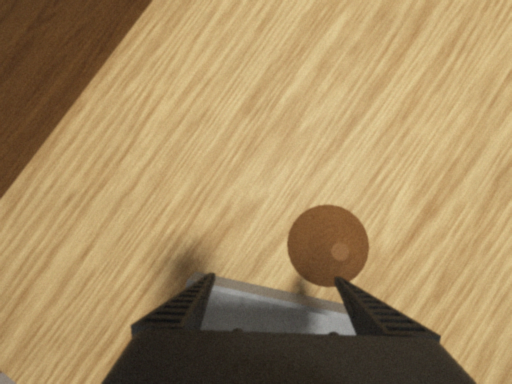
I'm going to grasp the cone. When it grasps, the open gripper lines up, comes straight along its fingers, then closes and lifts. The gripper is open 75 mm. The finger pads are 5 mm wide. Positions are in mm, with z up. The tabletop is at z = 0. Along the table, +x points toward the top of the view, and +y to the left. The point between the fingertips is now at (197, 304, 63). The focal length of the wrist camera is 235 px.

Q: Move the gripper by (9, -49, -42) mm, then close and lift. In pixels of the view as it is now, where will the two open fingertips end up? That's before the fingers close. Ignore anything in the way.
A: (285, 251) and (378, 253)

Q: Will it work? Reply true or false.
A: false

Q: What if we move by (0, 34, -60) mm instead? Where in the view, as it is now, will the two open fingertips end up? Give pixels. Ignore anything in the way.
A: (190, 257) and (274, 260)

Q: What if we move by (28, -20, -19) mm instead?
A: (247, 230) and (352, 233)
